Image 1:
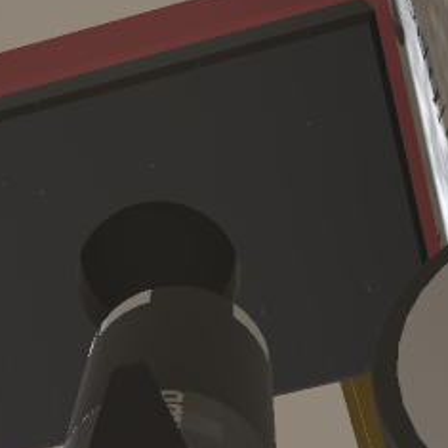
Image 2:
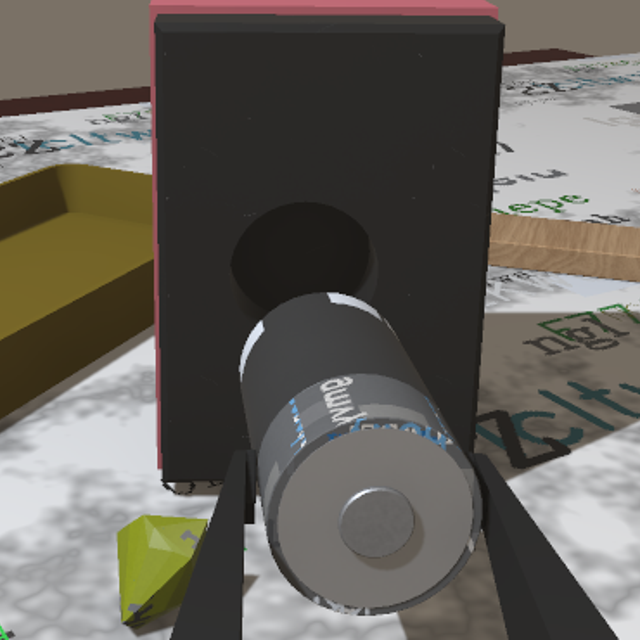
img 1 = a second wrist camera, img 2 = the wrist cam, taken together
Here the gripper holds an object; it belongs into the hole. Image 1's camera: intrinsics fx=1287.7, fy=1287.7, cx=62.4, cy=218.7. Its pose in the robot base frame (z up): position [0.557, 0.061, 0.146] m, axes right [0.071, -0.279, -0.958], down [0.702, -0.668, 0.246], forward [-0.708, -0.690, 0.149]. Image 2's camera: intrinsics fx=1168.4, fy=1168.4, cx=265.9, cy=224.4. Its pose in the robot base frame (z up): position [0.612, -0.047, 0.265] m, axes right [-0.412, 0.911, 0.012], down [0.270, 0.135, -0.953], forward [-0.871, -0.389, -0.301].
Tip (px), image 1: (179, 370)
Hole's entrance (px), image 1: (158, 279)
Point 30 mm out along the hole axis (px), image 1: (159, 336)
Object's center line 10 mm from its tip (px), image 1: (176, 393)
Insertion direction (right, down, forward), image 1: [0.06, -0.33, 0.94]
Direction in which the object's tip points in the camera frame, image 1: [0.13, -0.30, 0.95]
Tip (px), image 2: (321, 370)
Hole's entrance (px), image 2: (304, 273)
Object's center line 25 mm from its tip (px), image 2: (339, 421)
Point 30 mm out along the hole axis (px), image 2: (314, 321)
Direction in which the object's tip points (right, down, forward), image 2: [-0.09, -0.25, 0.96]
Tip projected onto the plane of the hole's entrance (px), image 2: (304, 287)
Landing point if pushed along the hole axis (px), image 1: (174, 274)
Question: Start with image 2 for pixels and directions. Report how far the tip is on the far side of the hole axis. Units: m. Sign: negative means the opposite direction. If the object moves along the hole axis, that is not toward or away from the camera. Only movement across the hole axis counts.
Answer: 0.0035
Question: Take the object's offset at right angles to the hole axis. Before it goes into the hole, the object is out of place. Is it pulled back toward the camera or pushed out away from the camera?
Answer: Pushed out
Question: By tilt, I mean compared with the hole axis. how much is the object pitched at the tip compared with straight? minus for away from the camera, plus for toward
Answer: -3°
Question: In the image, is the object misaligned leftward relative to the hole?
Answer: Yes
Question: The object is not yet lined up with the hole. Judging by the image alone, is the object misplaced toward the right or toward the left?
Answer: Toward the left
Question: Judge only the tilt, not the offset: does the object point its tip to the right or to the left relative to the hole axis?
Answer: Left
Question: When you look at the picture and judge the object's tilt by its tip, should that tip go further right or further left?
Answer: The tip should go further right.
